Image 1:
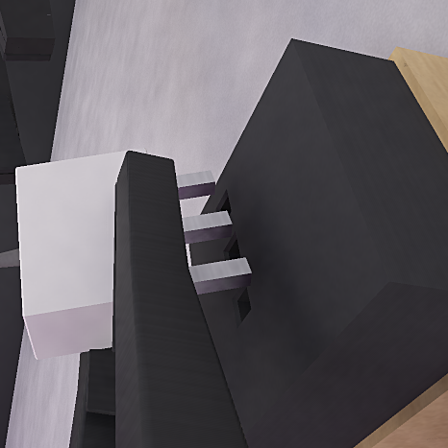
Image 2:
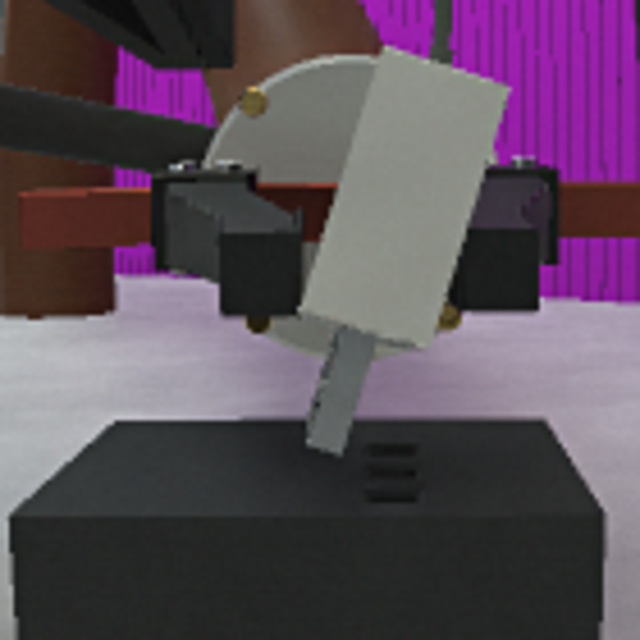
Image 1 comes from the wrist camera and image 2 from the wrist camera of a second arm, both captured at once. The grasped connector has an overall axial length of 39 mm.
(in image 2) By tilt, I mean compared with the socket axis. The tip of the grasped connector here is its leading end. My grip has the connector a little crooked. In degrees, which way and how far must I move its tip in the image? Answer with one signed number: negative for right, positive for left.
-18°
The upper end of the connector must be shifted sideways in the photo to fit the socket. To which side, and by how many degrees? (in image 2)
Left, 18°
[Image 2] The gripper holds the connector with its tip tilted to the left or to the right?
The tip is tilted to the left.
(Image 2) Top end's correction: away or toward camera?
toward
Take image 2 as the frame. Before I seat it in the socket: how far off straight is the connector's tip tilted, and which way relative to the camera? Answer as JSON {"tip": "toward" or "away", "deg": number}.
{"tip": "toward", "deg": 8}
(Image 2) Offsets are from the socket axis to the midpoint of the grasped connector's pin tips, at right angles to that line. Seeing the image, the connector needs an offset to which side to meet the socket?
The right
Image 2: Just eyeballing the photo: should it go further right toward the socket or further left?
It should go further right.
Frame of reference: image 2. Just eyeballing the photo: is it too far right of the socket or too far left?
It's too far left.
